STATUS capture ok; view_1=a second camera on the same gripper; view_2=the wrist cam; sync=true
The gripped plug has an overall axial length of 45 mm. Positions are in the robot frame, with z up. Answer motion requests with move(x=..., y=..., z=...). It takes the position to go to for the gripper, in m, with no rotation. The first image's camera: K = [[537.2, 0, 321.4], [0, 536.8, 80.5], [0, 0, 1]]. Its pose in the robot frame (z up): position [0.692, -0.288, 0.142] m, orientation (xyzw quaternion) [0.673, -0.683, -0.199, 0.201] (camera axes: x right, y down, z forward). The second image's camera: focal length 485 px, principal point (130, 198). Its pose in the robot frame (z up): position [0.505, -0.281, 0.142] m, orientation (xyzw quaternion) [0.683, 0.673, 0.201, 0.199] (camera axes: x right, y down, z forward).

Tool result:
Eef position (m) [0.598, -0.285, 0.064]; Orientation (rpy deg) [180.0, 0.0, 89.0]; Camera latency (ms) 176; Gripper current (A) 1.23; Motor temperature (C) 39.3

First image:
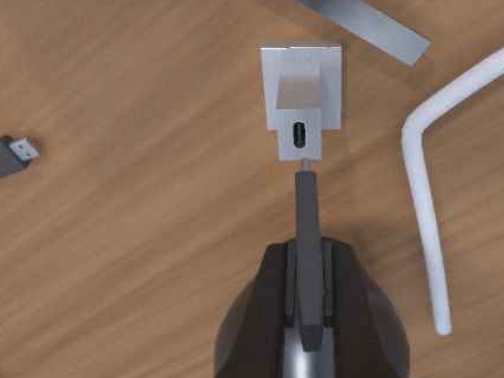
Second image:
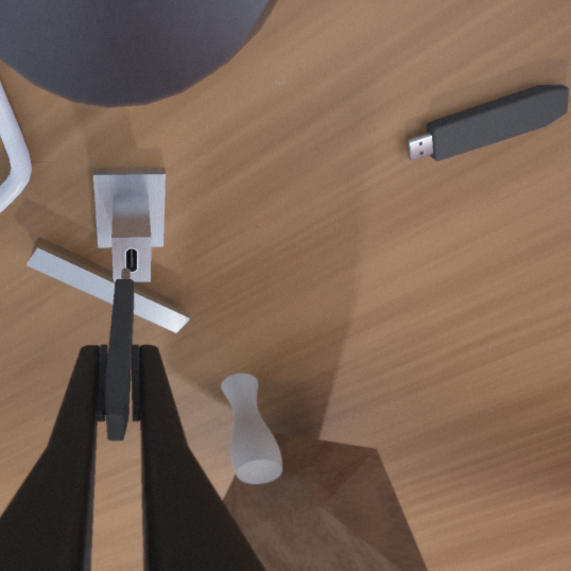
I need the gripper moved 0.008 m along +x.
move(x=0.606, y=-0.285, z=0.064)

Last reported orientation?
[180.0, 0.0, 89.0]
